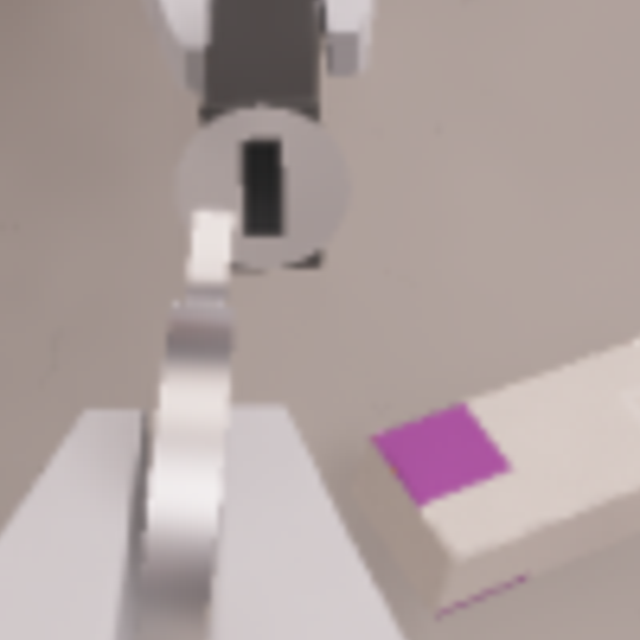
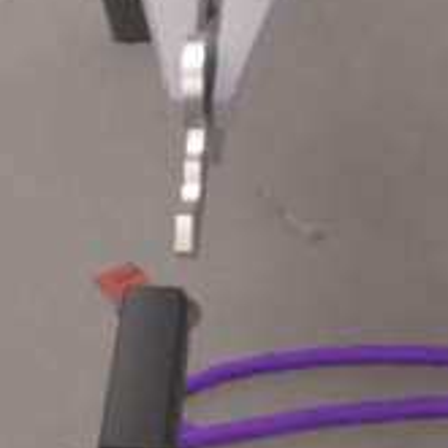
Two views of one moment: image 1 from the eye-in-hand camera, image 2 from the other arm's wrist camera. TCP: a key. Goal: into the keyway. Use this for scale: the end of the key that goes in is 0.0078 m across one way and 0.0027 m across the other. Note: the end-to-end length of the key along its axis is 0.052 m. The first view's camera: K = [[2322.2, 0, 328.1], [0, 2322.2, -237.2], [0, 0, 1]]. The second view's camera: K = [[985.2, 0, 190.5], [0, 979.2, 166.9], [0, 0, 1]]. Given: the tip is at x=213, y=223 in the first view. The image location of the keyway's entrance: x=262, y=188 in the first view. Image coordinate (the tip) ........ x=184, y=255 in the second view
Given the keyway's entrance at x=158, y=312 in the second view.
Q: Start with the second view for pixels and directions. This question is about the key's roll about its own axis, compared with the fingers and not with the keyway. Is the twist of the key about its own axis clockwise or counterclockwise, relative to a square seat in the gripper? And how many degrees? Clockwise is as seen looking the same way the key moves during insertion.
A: clockwise, 6°

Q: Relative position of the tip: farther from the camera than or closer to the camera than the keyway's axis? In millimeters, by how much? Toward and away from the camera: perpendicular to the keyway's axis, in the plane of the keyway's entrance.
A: closer, 3 mm

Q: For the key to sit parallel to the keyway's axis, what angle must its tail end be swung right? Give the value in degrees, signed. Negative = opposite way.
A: -1

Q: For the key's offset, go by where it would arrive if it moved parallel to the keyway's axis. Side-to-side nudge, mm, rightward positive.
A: -3 mm

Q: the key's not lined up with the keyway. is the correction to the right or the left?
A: to the left

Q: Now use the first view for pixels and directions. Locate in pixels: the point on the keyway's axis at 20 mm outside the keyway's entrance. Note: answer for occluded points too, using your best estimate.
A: x=258, y=313

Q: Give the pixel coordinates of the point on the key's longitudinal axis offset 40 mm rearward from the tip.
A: x=181, y=539

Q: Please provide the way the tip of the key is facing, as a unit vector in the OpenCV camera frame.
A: [0.00, -0.26, 0.97]

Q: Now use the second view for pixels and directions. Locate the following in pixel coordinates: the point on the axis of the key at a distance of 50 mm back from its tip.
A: x=209, y=65

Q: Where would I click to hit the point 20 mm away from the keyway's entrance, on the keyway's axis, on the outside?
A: x=170, y=219

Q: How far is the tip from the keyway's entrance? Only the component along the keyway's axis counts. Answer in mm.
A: 10 mm

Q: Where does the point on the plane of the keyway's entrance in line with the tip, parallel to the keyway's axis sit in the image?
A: x=178, y=305

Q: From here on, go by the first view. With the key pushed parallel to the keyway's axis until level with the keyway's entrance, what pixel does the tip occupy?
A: x=218, y=164
